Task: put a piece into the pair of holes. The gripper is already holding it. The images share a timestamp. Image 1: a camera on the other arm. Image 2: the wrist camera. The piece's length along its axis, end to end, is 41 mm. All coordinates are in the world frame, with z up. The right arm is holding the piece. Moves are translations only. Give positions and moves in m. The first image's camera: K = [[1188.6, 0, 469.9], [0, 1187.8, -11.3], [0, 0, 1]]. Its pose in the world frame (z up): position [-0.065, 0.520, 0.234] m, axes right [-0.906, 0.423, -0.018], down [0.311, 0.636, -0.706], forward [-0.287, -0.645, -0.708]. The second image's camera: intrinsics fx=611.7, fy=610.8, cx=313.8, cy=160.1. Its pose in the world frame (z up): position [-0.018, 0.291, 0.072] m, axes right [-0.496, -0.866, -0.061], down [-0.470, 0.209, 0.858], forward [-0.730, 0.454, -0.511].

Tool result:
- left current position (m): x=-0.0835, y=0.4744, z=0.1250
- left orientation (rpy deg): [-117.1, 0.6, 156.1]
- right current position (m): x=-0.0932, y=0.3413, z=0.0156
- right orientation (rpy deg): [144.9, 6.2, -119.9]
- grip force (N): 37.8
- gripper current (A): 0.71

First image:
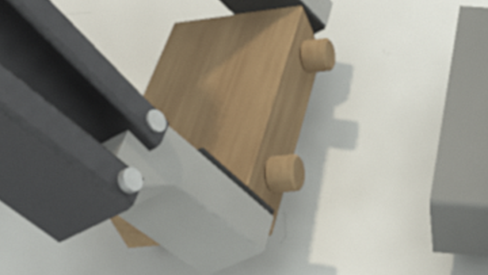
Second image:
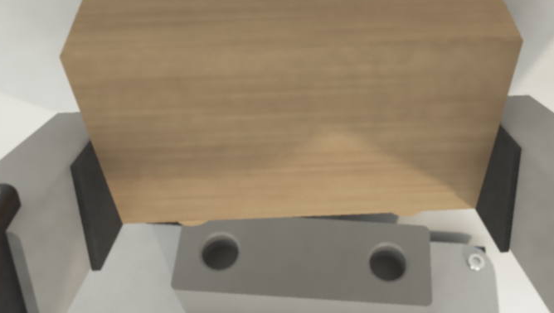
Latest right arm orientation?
[144.9, 6.2, -119.9]
